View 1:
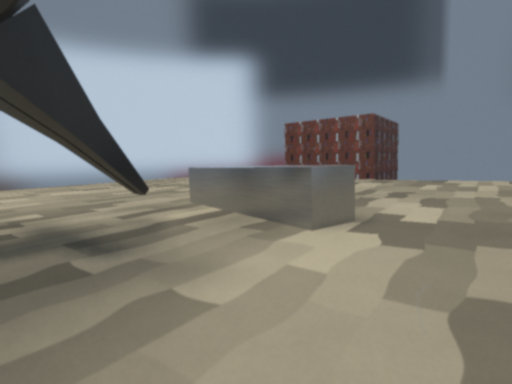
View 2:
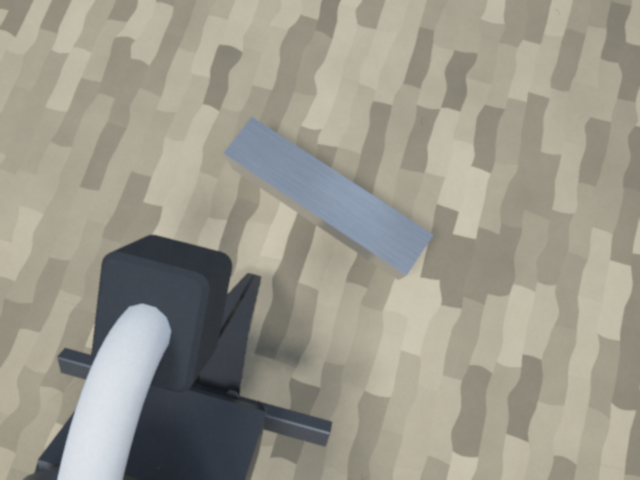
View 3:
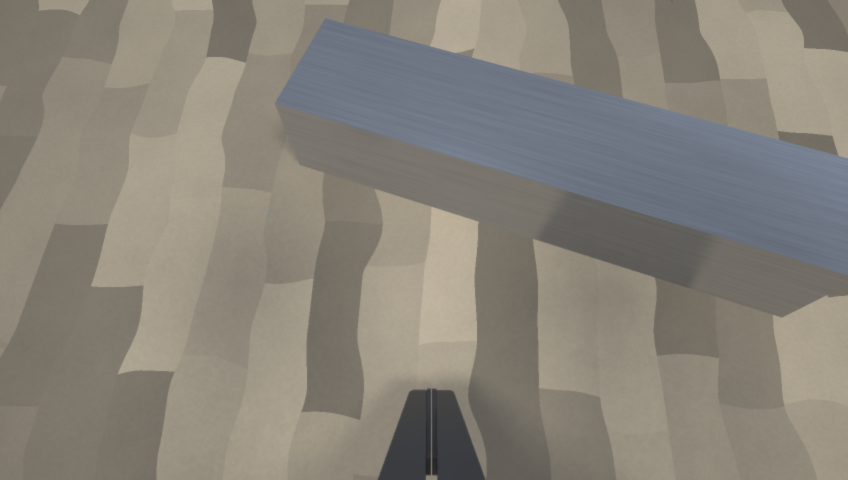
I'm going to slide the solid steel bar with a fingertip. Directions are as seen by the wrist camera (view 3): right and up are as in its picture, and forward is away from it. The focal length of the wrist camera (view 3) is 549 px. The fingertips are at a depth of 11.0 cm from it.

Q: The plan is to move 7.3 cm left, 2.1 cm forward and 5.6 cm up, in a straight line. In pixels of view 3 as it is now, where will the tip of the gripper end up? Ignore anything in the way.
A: [124, 137]

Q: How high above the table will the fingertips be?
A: 2.0 cm

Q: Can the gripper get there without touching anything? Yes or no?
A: Yes
